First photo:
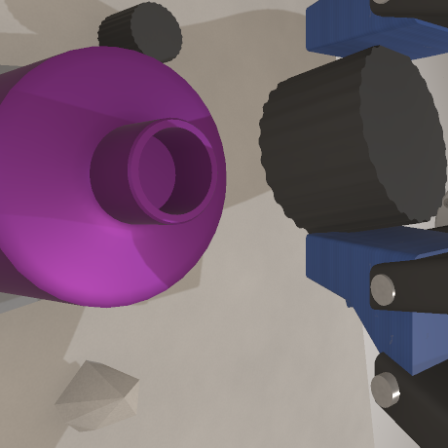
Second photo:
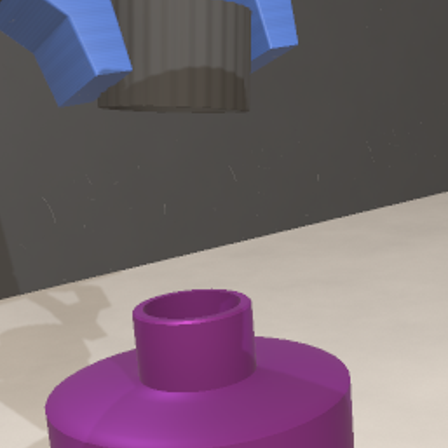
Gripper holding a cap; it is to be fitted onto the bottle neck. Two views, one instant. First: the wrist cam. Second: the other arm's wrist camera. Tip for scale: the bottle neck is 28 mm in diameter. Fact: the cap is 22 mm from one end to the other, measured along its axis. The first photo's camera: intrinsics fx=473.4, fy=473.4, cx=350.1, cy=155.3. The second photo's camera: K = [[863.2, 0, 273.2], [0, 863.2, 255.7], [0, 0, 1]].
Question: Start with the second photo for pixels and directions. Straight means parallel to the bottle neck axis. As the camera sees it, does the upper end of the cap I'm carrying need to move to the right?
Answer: No

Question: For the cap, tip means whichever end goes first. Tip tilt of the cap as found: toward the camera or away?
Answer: As found, the tip is tilted 5° toward the camera.

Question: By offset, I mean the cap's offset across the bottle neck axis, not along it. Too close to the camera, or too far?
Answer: Too far.
